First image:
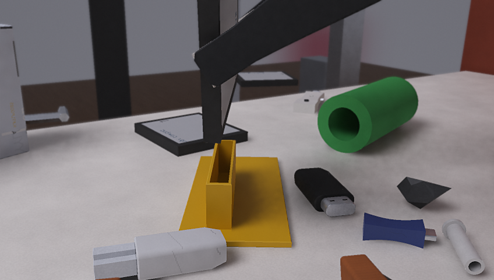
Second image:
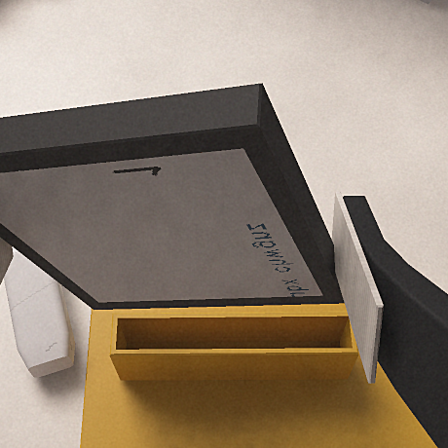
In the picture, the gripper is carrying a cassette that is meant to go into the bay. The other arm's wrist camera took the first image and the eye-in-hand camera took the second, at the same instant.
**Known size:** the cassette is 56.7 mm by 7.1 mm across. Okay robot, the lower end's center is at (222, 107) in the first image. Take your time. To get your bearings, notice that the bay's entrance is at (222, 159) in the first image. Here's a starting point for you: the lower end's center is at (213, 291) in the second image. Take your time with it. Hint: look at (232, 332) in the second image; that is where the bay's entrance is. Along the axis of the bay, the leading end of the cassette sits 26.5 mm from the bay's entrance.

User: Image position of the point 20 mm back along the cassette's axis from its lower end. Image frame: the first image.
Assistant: (221, 68)
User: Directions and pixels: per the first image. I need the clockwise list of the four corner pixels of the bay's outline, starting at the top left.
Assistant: (218, 140), (233, 140), (228, 182), (209, 182)
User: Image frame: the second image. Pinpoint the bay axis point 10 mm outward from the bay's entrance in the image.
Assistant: (232, 318)
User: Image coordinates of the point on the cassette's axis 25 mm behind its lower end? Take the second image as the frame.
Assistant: (172, 243)
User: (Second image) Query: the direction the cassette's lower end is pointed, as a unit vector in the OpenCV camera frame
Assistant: [0.34, 0.50, 0.80]
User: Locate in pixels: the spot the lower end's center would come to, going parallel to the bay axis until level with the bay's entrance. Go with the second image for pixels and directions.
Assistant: (215, 333)
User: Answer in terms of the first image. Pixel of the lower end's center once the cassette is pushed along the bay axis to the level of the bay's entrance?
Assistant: (222, 162)
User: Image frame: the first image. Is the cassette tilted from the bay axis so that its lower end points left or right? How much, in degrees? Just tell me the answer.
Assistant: 0.6° right
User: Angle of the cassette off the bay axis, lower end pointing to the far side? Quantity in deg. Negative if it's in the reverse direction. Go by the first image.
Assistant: +17.0
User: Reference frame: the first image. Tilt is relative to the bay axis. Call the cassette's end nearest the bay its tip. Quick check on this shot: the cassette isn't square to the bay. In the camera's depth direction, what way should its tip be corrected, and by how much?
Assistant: Toward the camera, 17.0°
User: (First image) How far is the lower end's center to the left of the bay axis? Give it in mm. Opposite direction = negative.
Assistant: +0.1
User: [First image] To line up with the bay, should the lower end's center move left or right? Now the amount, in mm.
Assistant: 0.1 mm right
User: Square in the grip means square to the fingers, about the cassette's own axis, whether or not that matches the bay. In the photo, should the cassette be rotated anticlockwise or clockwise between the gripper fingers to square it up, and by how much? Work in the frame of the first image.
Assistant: It should be rotated 5.5° anticlockwise between the fingers.
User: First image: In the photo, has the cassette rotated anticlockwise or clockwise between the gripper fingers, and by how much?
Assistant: It has rotated 5.5° clockwise between the fingers.
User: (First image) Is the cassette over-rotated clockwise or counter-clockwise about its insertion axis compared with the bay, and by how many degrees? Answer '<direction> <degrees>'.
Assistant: clockwise 5.5
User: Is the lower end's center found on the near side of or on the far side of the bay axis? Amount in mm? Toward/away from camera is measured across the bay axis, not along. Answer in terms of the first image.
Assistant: 4.1 mm to the near side
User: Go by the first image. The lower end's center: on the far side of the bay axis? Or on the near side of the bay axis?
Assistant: Near side
